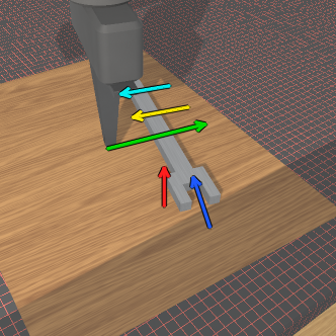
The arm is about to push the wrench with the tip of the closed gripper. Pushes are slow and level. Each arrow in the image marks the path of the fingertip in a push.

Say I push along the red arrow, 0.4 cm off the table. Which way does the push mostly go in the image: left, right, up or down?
up

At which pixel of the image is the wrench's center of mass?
[164, 139]

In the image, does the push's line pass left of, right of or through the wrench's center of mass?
Through it

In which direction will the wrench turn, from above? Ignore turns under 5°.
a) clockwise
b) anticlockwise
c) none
c
